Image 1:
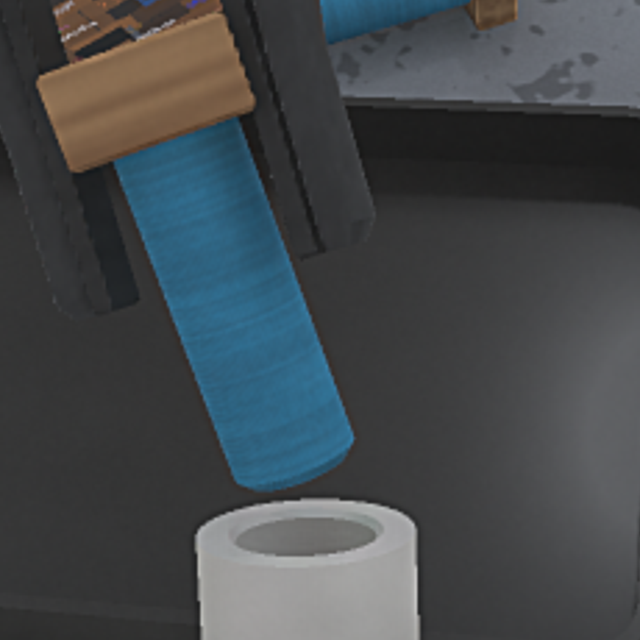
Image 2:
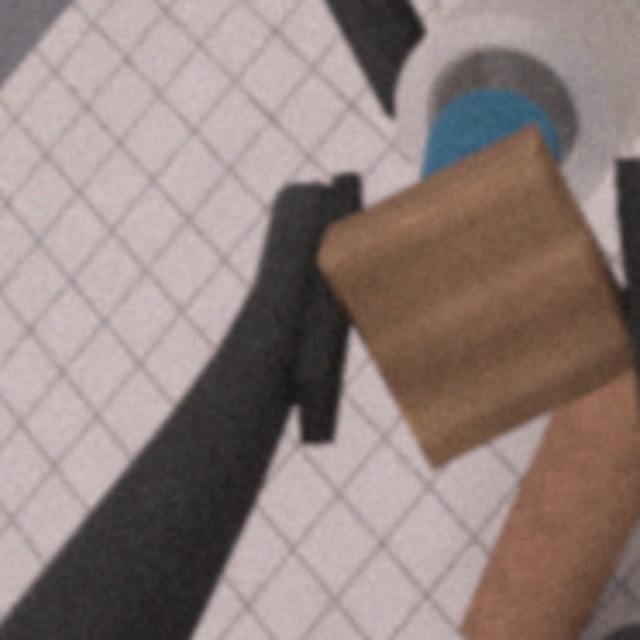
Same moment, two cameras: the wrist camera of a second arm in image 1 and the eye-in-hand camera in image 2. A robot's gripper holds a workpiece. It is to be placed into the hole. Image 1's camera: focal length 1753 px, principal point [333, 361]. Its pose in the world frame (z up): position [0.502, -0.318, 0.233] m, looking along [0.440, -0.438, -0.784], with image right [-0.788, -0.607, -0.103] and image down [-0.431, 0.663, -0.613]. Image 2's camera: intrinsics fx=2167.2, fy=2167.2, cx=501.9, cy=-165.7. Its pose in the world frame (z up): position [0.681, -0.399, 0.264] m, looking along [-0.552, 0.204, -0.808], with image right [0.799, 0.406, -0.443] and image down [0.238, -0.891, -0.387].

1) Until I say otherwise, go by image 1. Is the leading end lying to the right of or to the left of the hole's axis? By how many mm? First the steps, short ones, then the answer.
Leading end at [298, 469], hole at [305, 531]
Gap along the axis ≈ 6.2 mm
Pushed straight in, it lands at [301, 529]
Its miss has a component of 4.3 px to the left
Scale that way ≈ 10.02 px/mm
Offset = 4.3 / 10.02 = 0.4 mm
Final answer: 0.4 mm left
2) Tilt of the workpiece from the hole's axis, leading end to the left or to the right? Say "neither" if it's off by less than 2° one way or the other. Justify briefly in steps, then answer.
Leading end at [298, 469]
30 mm back along its center line: [192, 185]
If it were straight, that would be at [285, 167]
The difference has a component of 93.9 px to the left
At about 10.46 px/mm, that's 93.9 / 10.46 = 9.0 mm
Its rear end leans asin(9.0 / 30) = 17° that way, so its leading end points to the right
Final answer: Right
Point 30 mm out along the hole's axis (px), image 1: [293, 232]
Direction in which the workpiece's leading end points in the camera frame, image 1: [0.33, 0.92, 0.21]
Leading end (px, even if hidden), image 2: [493, 151]
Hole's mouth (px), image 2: [503, 121]
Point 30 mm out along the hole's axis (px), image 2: [405, 261]
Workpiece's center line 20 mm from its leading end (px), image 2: [489, 215]
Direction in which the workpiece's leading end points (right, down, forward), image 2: [0.01, -0.12, 0.99]
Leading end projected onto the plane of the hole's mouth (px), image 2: [510, 125]
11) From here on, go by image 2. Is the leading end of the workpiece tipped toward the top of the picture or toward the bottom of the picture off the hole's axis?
Down
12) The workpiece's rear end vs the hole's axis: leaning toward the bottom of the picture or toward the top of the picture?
Up
